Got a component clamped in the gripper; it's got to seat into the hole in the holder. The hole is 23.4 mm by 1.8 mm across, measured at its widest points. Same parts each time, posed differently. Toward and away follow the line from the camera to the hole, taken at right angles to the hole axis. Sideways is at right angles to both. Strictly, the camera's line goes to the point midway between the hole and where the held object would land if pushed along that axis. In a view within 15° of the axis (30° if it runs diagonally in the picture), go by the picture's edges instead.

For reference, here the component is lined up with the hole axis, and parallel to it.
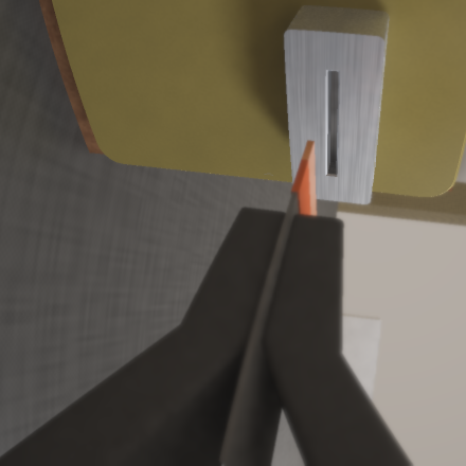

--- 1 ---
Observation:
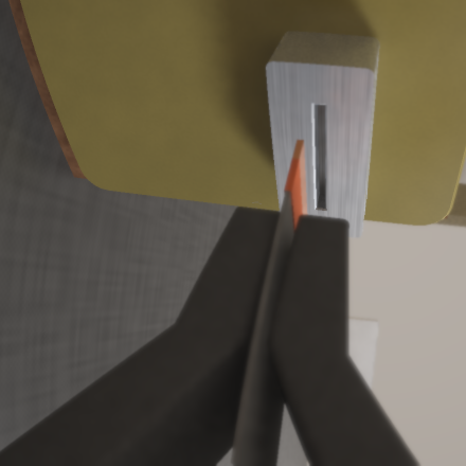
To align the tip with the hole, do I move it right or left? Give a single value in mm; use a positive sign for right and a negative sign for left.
1.1
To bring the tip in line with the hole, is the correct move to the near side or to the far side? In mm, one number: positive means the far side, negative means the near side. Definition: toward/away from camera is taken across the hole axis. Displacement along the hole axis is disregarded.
1.5

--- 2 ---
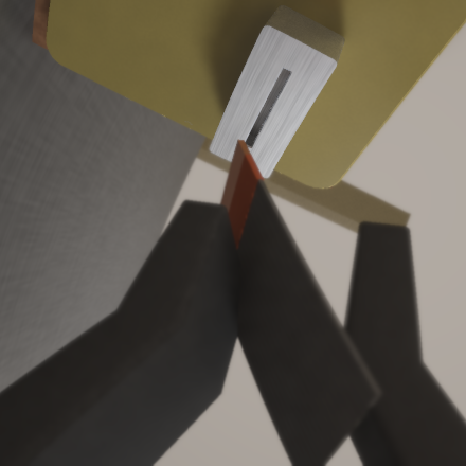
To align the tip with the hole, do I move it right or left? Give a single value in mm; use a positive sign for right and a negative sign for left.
-0.1
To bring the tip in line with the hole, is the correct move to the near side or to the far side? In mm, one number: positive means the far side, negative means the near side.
6.0
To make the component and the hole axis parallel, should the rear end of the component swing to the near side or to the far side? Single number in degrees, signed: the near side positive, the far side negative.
-20

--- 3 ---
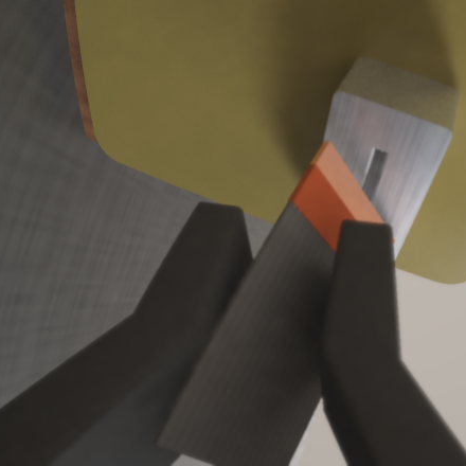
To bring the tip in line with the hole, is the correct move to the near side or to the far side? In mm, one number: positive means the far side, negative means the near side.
4.4
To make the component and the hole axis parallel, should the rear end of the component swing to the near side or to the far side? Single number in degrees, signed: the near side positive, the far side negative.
16
